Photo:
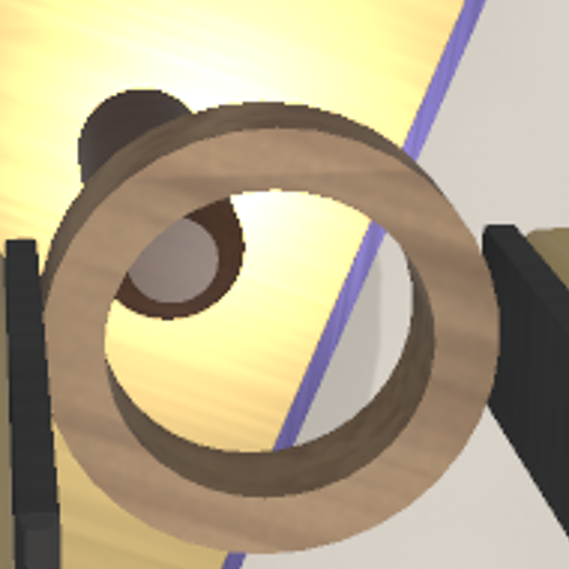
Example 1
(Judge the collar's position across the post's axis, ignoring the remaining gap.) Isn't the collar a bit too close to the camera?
No

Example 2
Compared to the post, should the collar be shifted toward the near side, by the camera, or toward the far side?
Toward the near side, 2.3 mm.

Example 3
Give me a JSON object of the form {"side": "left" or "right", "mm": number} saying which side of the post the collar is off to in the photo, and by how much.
{"side": "right", "mm": 3.9}

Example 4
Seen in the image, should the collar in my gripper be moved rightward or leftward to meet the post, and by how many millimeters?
Leftward, 3.9 mm

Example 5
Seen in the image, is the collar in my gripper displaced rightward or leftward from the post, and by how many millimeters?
Rightward, 3.9 mm
